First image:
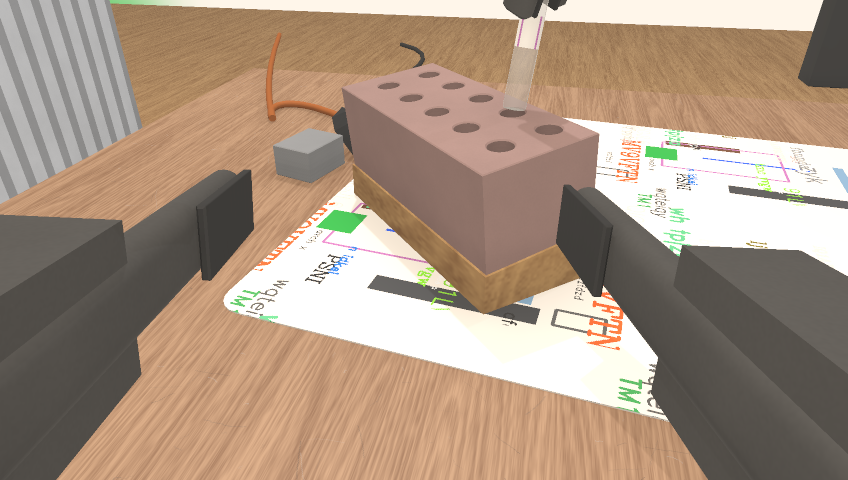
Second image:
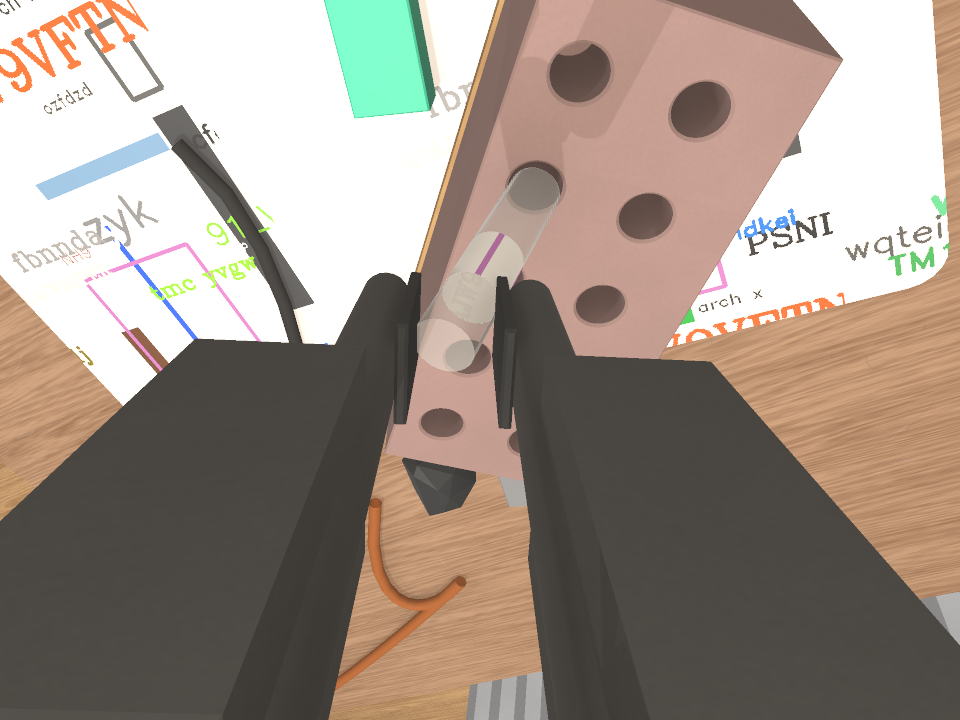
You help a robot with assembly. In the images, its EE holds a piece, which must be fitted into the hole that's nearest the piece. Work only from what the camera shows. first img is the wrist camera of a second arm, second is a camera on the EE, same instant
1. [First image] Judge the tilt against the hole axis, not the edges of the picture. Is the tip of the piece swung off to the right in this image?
No.
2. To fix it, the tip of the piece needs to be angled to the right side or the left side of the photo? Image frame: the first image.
It needs to be angled to the right side.
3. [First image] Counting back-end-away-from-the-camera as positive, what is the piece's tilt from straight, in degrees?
15 degrees
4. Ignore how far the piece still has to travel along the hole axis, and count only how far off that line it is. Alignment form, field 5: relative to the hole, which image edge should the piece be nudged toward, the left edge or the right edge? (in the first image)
Left edge
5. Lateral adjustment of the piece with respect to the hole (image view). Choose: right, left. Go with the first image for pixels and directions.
Left
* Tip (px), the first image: [513, 108]
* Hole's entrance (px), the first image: [512, 112]
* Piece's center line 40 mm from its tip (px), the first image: [530, 25]
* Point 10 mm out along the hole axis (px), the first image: [512, 93]
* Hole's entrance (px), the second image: [535, 188]
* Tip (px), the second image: [536, 189]
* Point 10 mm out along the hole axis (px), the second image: [537, 210]
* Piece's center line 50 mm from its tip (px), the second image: [461, 314]
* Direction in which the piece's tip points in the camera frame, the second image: [0.33, -0.62, 0.71]
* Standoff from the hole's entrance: 2 mm
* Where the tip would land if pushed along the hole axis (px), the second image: [535, 185]
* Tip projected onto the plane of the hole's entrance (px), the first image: [513, 112]
